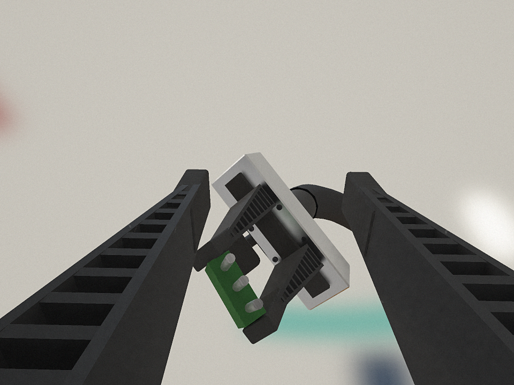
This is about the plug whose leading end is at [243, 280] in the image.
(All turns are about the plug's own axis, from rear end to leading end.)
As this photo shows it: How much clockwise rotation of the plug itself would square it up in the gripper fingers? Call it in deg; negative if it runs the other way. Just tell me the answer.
-9
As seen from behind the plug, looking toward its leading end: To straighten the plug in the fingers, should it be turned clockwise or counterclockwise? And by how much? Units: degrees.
9° clockwise
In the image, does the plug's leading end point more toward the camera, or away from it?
toward
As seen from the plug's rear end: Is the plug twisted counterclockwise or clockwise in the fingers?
counterclockwise
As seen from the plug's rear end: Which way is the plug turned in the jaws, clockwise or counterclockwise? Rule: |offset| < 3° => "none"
counterclockwise
